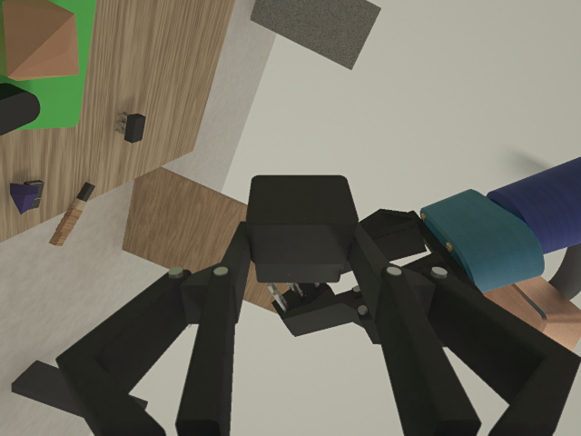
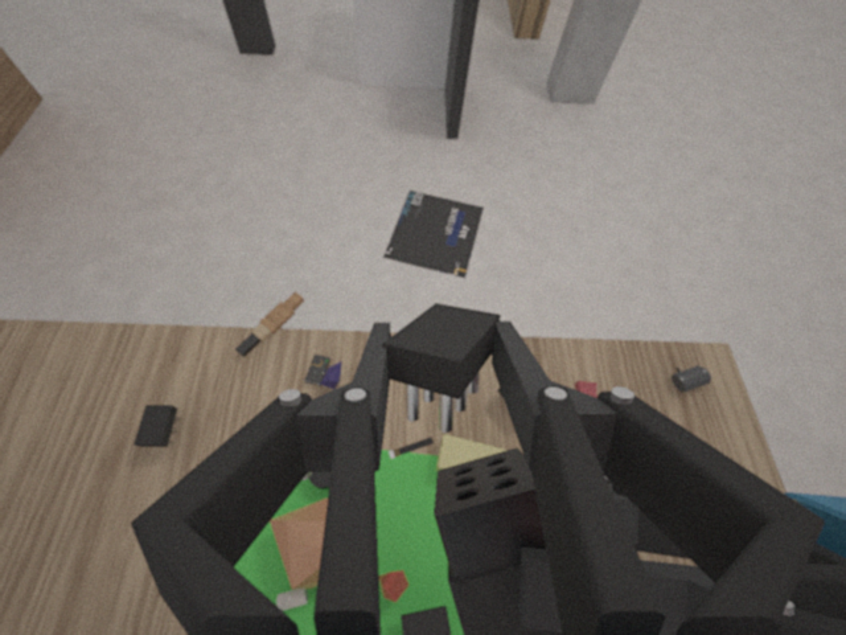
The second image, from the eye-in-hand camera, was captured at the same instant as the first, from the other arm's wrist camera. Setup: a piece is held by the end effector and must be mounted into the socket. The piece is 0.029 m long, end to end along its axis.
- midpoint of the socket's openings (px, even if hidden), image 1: (297, 258)
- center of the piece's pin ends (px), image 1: (287, 276)
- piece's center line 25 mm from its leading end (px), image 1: (304, 303)
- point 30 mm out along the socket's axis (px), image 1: (295, 287)
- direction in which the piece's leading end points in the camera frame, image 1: [-0.47, -0.80, -0.37]
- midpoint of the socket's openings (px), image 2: (482, 476)
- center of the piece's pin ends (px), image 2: (444, 402)
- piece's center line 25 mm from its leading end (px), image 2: (445, 338)
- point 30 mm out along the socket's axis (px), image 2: (454, 388)
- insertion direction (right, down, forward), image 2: [0.29, 0.95, -0.11]
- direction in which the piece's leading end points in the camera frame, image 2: [0.02, 0.92, 0.40]
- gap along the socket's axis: 26 mm
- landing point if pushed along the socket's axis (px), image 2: (466, 476)
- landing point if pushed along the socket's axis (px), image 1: (288, 251)

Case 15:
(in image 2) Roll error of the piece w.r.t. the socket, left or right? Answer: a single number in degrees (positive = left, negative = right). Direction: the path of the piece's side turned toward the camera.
27.9

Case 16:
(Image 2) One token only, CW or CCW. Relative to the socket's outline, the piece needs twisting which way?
CCW

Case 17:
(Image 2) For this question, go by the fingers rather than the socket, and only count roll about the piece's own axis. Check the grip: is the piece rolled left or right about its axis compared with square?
left

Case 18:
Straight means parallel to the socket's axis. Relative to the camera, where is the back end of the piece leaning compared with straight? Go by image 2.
Toward the camera

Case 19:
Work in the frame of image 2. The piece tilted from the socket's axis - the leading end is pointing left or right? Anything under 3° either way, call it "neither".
left

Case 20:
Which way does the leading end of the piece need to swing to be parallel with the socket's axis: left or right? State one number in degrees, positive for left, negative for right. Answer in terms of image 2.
-15.6

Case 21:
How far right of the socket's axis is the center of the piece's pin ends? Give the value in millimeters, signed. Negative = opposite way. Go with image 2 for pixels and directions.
-5

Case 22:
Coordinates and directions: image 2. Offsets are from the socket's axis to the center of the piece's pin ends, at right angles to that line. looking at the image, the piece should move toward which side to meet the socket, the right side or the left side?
the right side

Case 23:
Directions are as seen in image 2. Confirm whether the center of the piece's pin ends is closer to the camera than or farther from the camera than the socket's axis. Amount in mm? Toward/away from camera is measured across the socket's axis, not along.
farther, 5 mm

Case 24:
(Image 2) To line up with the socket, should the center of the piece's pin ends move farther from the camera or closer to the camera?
closer
